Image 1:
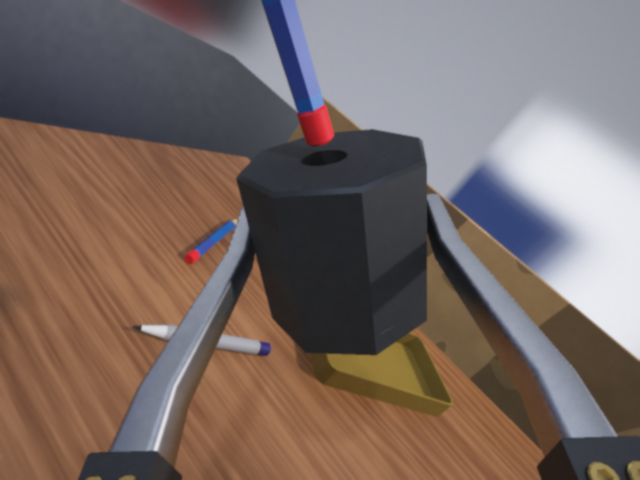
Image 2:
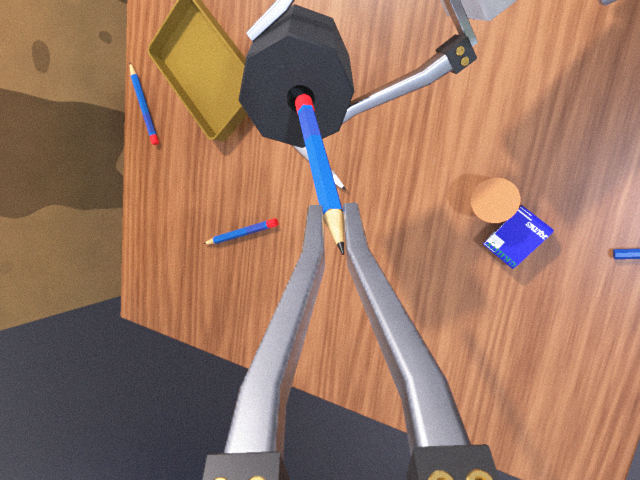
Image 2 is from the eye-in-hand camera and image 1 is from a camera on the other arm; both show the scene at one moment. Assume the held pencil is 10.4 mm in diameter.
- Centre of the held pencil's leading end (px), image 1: [320, 141]
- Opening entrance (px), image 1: [323, 157]
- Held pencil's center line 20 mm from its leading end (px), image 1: [303, 85]
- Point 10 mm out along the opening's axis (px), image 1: [320, 130]
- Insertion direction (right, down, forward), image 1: [0.14, 0.86, 0.49]
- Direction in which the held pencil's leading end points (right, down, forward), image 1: [0.28, 0.79, 0.55]
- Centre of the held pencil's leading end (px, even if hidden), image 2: [303, 101]
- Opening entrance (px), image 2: [300, 99]
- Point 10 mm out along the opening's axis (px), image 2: [299, 106]
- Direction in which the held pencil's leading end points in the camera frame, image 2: [-0.15, -0.72, 0.68]
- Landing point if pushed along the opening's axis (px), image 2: [303, 97]
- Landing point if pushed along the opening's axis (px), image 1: [323, 159]
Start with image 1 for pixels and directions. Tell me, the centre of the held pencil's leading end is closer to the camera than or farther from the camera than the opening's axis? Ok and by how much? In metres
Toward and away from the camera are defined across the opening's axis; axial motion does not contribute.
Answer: 0.0024 m closer
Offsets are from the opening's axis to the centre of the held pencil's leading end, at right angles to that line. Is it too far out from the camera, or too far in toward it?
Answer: Too far in toward the camera, 2.4 mm.
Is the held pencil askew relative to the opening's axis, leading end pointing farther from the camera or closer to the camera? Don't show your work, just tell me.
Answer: Farther
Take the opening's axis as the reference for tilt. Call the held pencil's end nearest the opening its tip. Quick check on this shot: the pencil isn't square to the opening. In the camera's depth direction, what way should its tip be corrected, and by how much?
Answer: Toward the camera, 5°
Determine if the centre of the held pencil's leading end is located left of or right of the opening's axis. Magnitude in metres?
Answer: 0.0003 m left
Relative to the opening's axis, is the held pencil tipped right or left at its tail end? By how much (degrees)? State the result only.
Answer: 9 deg left
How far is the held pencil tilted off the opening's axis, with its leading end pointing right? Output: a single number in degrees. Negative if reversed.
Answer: +9
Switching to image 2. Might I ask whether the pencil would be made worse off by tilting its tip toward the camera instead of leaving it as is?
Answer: Yes
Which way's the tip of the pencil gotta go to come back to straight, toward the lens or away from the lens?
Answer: Away
